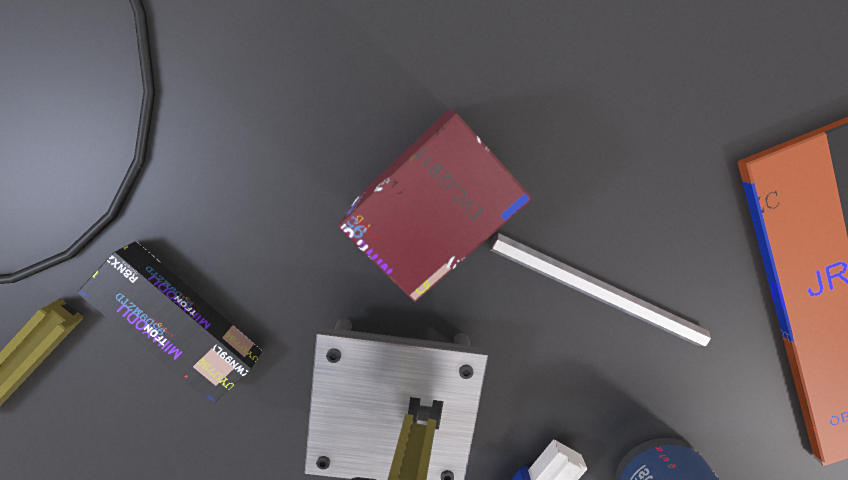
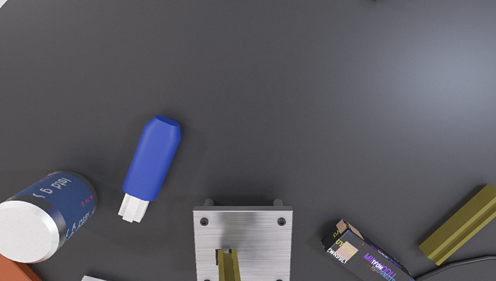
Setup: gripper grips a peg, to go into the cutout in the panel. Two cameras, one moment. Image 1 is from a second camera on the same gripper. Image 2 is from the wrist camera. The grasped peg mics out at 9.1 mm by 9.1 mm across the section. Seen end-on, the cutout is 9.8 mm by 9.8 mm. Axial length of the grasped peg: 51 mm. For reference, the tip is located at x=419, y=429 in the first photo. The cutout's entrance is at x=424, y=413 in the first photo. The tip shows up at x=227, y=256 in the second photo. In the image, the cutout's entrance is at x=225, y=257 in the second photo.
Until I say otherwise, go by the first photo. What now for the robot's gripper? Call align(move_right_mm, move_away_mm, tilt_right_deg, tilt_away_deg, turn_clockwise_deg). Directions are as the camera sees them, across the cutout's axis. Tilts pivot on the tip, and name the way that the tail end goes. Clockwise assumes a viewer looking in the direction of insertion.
align(1.6, -2.9, 7, 0, 0)

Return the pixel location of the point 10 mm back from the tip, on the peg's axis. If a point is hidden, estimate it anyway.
x=414, y=452

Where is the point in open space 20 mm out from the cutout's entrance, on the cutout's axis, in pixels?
x=424, y=461

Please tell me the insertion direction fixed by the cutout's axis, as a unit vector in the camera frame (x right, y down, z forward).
[0.00, -0.28, 0.96]

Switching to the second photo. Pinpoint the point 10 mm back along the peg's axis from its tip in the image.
x=228, y=270

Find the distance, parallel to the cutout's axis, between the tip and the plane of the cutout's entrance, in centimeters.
0.3 cm

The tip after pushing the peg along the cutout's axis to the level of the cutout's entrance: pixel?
x=227, y=252

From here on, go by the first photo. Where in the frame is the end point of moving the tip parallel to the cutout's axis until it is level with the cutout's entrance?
x=419, y=421

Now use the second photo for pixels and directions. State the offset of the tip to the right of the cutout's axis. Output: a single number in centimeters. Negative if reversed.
0.1
